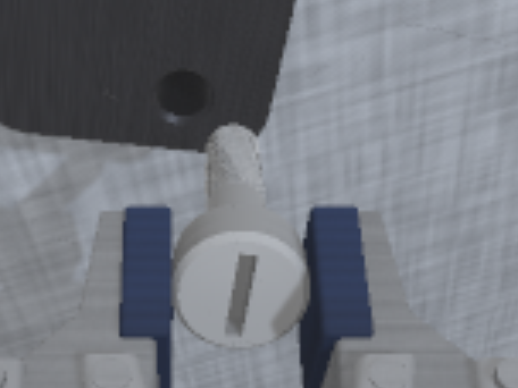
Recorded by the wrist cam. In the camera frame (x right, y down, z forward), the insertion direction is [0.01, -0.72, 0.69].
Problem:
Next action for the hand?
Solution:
Swing the held bolt's tail end 14° farther from the camera, pivoting on its tip. Move the held bolt 9.4 mm left and 1.7 mm farther from the camera. Then guide it straight in.
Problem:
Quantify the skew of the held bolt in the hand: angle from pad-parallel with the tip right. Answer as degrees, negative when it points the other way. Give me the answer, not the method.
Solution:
2
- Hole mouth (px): [182, 97]
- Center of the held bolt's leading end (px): [232, 148]
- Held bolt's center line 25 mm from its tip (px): [235, 209]
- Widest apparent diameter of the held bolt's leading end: 52 px
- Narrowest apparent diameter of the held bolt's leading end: 48 px
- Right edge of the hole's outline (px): [209, 96]
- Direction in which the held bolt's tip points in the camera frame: [0.03, -0.54, 0.84]
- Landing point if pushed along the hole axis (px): [229, 88]
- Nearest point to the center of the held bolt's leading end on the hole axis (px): [181, 157]
